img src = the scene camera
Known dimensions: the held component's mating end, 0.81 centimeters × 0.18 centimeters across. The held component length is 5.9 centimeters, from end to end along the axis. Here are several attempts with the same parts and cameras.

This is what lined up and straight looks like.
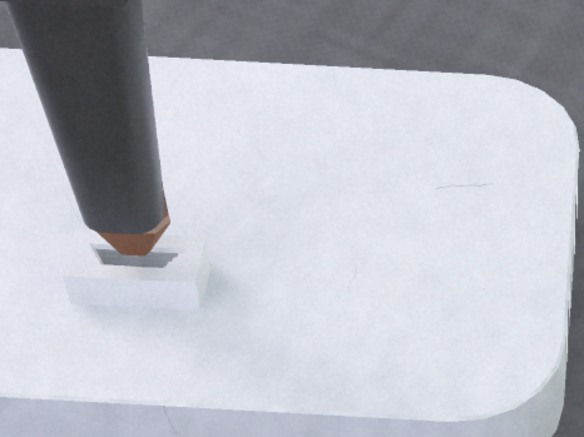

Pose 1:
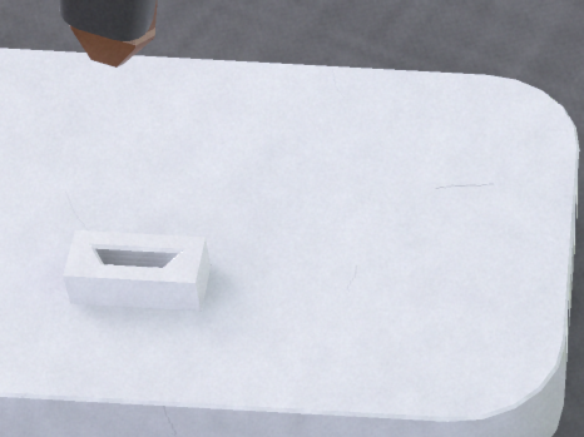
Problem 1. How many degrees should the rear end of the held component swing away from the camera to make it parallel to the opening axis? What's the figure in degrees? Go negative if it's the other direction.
5.5

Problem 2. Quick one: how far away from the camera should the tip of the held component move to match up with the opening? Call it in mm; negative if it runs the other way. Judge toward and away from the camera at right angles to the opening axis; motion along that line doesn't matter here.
0.7

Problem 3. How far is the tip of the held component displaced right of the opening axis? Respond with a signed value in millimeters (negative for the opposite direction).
1.4

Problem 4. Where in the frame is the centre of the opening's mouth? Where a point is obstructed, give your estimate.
[134, 256]

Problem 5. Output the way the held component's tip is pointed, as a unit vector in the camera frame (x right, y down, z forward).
[-0.23, 0.55, 0.80]
